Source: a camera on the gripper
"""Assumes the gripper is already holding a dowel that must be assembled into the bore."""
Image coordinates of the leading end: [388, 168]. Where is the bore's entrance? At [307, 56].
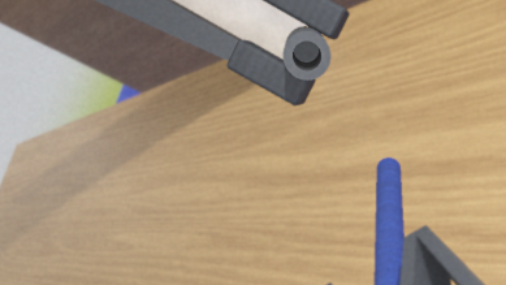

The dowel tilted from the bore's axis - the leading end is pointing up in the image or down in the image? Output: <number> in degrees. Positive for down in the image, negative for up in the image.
-11

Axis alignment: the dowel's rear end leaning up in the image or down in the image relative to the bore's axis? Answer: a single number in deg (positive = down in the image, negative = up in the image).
11

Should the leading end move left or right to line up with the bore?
left

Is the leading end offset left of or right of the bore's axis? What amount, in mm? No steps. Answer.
16 mm right

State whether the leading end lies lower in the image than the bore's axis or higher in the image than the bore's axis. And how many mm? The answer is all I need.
23 mm lower

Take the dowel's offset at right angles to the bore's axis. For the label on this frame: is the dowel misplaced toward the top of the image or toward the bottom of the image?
Bottom

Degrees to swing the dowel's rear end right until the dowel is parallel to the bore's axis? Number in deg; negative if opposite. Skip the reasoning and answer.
6

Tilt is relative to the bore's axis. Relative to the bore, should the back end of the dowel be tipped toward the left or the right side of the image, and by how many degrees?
Toward the right side, 6 degrees

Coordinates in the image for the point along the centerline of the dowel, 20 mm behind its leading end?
[389, 211]

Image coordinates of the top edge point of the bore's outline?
[306, 41]

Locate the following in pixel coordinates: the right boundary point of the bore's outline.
[321, 55]

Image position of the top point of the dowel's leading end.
[388, 157]

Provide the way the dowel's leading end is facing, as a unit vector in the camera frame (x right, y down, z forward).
[0.00, -0.49, 0.87]

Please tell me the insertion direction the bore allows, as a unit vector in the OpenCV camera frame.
[-0.11, -0.32, 0.94]

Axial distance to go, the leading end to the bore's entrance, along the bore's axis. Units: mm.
Unclear when looking along the axis: probably 0 to 15 mm. A side view would settle it.

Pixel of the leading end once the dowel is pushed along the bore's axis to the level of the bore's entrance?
[382, 156]
